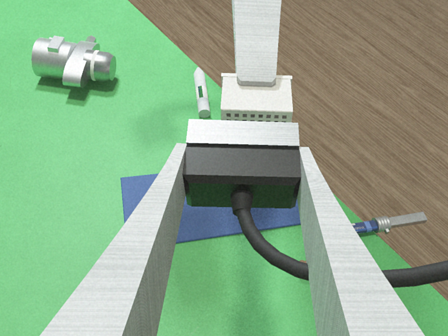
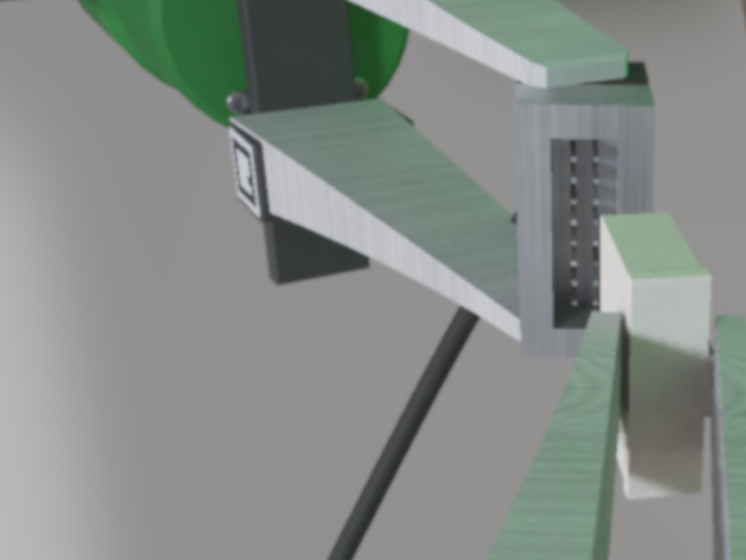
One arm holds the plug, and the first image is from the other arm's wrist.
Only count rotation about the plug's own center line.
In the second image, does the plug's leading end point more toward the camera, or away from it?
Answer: away
